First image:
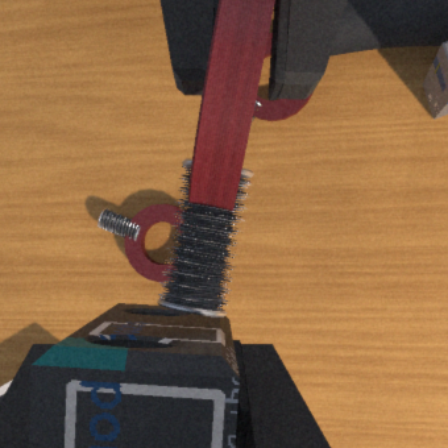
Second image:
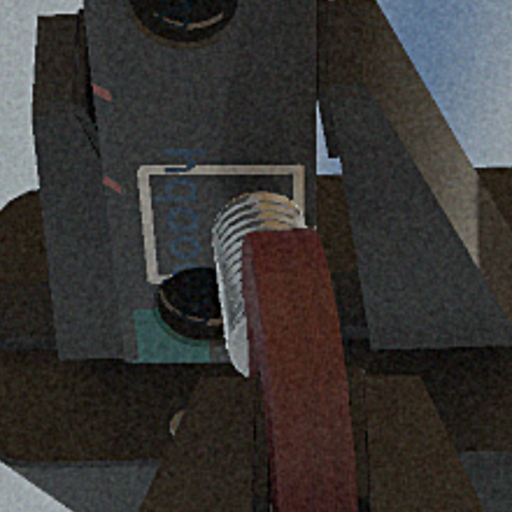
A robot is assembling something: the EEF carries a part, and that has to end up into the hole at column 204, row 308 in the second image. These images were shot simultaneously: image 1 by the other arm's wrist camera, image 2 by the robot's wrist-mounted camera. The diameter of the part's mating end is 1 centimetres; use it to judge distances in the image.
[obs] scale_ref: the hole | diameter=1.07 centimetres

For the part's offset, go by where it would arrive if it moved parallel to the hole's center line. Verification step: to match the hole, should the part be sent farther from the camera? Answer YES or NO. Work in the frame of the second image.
YES
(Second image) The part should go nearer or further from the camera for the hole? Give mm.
Further, 14 mm.
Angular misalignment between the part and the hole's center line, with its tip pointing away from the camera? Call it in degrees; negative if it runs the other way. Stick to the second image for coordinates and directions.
0.6
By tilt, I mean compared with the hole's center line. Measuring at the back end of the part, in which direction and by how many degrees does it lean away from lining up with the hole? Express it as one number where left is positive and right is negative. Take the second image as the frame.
-7.2°
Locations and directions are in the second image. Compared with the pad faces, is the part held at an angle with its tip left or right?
Left
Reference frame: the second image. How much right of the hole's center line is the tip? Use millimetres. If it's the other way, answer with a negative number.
5
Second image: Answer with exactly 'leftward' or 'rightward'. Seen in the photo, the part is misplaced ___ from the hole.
rightward
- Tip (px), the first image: (191, 310)
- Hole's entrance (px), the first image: (132, 341)
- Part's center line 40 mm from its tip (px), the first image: (247, 7)
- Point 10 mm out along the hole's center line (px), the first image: (136, 258)
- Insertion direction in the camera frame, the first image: [-0.05, 0.99, 0.13]
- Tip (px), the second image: (258, 227)
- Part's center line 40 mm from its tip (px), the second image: (306, 502)
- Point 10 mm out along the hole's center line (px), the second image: (198, 365)
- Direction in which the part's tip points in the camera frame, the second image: [-0.12, -0.64, 0.76]
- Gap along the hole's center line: 3 mm
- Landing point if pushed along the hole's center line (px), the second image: (259, 211)
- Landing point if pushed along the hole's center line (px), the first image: (189, 331)
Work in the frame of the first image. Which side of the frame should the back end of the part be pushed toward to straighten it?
Left
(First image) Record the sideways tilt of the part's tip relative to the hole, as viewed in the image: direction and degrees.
Left, 7.2°
